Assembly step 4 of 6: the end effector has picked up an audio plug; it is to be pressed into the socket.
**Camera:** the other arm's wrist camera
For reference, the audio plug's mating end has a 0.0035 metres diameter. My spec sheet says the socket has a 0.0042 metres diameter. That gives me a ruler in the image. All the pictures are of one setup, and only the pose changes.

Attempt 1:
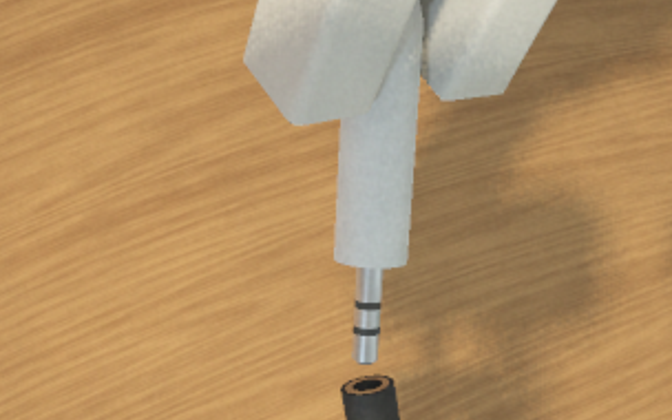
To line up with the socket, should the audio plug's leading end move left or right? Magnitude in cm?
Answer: 0.0 cm

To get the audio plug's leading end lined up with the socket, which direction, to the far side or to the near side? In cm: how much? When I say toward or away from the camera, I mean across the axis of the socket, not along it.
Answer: 0.0 cm

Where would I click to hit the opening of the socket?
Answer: [367, 385]

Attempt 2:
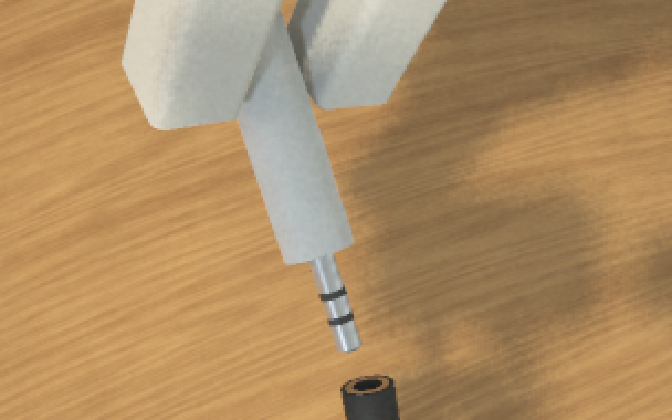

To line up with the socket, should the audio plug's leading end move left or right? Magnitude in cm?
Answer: Right, 0.1 cm

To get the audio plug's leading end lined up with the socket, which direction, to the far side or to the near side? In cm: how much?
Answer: Near side, 0.1 cm

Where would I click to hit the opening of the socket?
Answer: [367, 385]

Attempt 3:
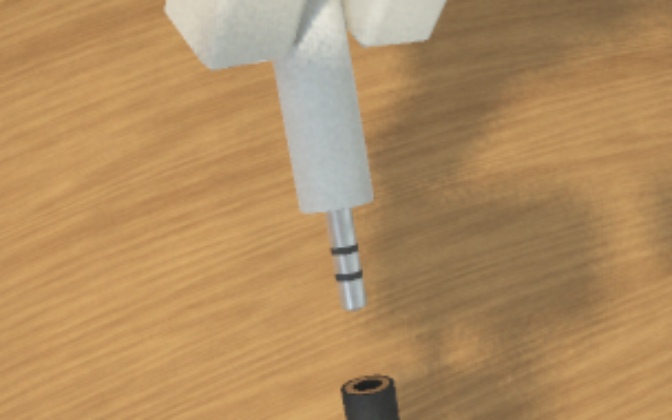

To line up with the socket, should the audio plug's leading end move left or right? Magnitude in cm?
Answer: 0.0 cm

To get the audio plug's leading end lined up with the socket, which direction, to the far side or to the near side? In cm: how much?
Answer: 0.0 cm

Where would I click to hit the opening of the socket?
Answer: [367, 385]

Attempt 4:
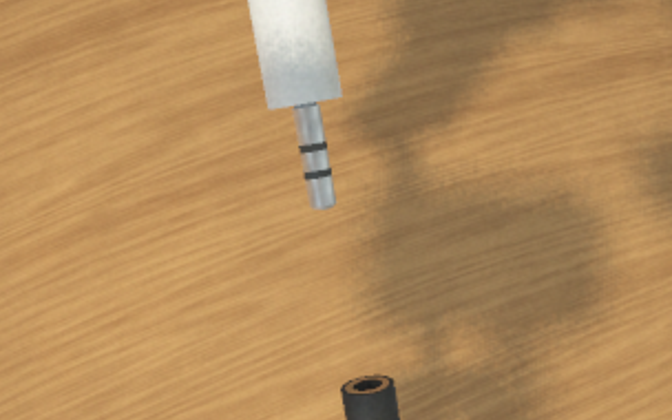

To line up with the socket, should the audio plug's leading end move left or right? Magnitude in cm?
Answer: Right, 0.2 cm

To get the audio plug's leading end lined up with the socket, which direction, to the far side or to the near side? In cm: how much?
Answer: Near side, 0.2 cm

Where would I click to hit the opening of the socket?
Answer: [367, 385]

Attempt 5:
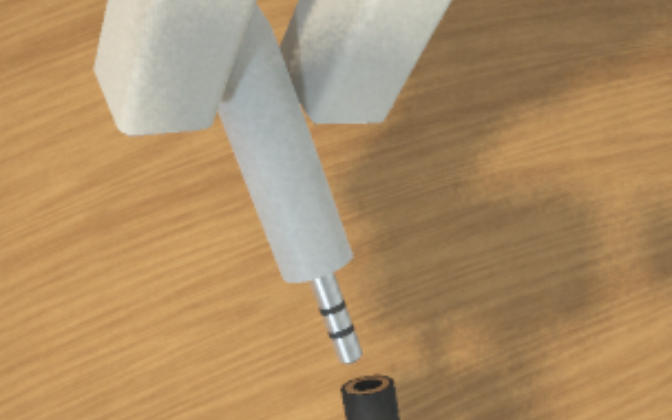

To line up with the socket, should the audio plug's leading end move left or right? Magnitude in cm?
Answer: Right, 0.2 cm

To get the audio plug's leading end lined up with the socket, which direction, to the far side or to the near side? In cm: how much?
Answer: Near side, 0.1 cm

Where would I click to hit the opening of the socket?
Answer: [367, 385]

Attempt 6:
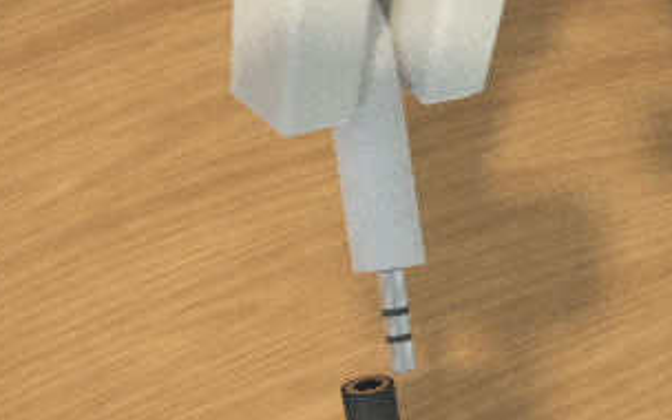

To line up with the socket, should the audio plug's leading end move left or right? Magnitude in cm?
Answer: Left, 0.5 cm

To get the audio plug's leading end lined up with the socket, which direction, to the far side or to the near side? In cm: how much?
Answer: Far side, 0.2 cm

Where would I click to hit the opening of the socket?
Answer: [367, 385]

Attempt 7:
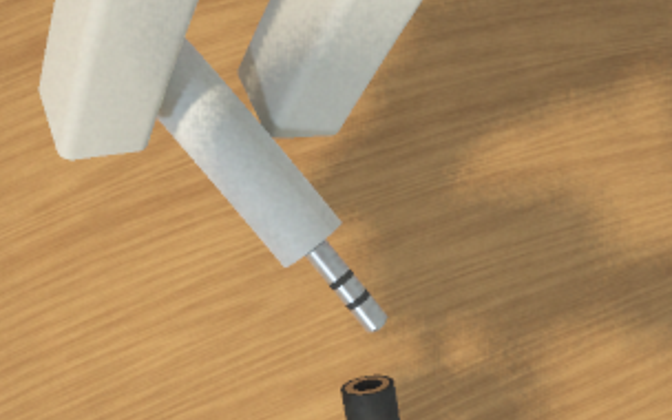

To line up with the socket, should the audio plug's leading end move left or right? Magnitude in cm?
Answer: Left, 0.3 cm

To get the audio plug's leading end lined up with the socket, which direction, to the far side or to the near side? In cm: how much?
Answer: 0.0 cm

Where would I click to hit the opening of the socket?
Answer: [367, 385]

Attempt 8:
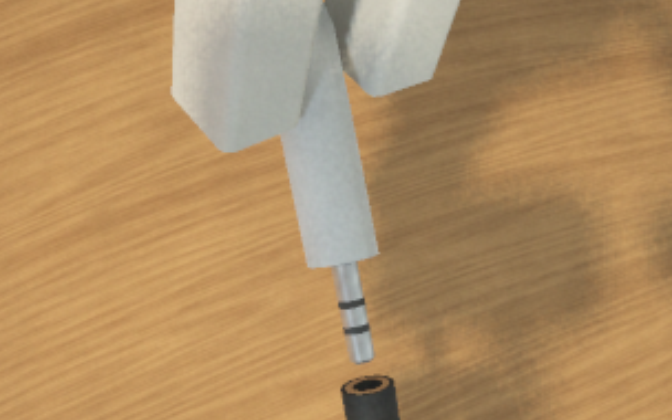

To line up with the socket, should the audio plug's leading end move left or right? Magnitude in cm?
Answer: 0.0 cm

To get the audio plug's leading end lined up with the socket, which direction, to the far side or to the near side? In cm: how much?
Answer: 0.0 cm

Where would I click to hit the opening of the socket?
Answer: [367, 385]
